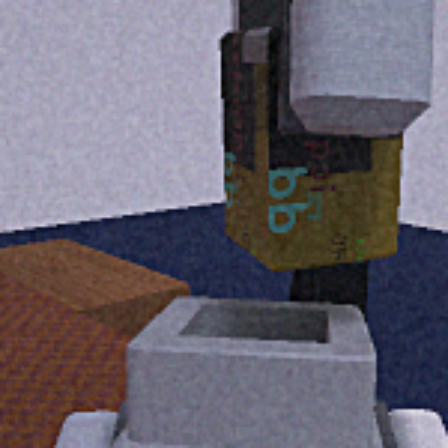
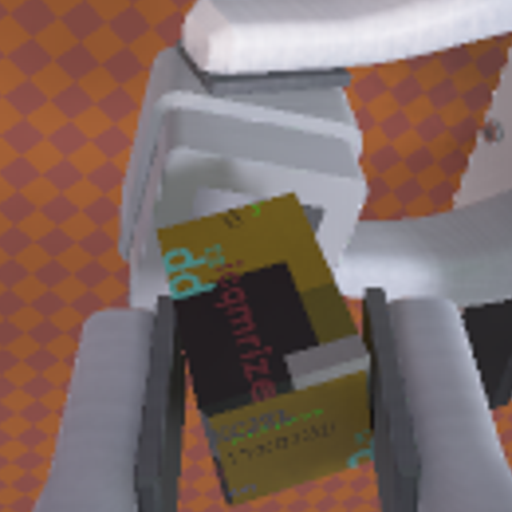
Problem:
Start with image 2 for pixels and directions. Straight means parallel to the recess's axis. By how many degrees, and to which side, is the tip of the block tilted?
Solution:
8° to the left
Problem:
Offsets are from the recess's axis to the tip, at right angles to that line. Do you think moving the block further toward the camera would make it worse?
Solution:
Yes
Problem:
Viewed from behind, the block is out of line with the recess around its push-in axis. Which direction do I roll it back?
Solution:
Clockwise
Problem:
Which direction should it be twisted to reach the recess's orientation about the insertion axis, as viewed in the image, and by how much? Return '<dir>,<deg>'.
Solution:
clockwise,25
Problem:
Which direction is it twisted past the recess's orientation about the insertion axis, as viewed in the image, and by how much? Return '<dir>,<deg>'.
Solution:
counterclockwise,25
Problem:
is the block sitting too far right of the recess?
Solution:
no
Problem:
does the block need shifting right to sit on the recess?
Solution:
yes
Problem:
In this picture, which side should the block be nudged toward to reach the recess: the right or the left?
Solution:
It should be nudged toward the right.
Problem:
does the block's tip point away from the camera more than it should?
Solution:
no
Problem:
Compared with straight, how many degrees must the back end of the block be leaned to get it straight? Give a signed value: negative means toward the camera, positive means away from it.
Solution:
-5°
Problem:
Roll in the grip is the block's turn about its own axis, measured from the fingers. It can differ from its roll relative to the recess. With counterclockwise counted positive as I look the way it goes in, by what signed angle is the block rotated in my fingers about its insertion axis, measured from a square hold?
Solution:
6°
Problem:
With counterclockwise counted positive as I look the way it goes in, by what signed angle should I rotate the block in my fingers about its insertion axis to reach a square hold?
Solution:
-6°
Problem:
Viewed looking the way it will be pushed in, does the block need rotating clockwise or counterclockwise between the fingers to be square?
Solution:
clockwise
